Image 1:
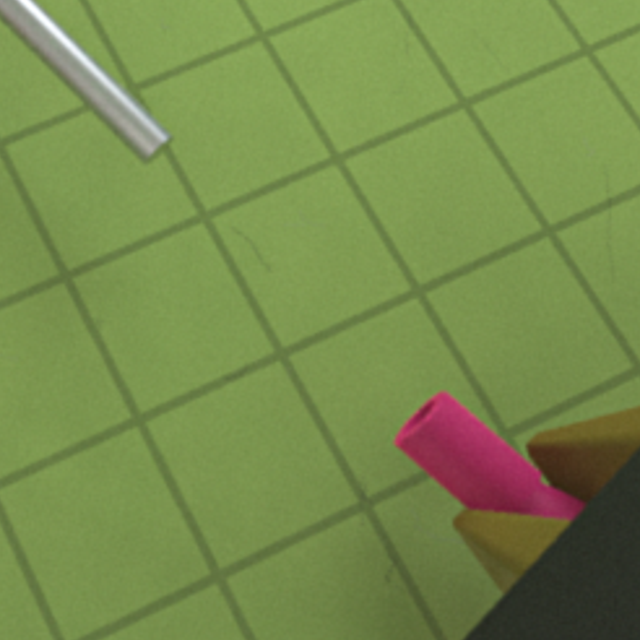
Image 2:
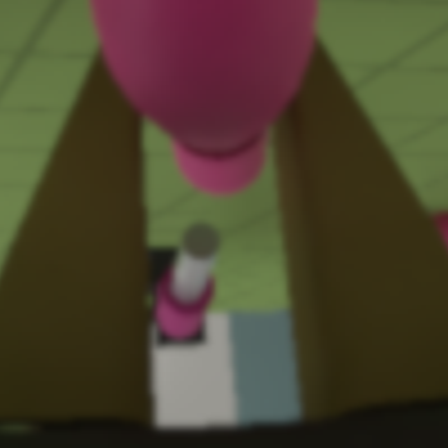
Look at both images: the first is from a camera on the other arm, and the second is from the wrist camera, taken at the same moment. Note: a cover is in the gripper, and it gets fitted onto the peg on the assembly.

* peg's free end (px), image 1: [159, 150]
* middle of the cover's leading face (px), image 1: [418, 416]
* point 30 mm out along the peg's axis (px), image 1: [293, 284]
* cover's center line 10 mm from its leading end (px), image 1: [471, 463]
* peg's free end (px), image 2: [201, 241]
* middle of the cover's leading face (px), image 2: [221, 150]
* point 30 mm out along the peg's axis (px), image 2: [210, 207]
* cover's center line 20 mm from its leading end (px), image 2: [216, 103]
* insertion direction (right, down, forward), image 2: [-0.10, 0.35, 0.93]
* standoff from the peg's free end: 57 mm
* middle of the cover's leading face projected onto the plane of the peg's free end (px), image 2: [200, 230]
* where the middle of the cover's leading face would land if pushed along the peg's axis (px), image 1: [156, 155]

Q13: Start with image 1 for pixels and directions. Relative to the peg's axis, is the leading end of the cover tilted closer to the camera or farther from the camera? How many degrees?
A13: 3.2 degrees closer

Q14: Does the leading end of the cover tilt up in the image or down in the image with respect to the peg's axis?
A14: down

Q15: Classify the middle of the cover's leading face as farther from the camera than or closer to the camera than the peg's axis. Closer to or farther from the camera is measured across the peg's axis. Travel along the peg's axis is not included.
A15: farther

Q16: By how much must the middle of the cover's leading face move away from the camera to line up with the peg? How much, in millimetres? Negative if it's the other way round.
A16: -2
